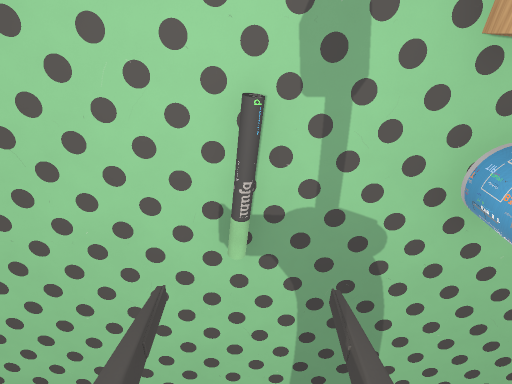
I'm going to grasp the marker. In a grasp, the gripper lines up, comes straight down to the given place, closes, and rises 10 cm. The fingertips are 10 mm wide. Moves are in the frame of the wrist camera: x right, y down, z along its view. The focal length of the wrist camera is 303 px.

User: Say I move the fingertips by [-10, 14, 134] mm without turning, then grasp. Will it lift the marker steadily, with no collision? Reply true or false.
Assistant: false
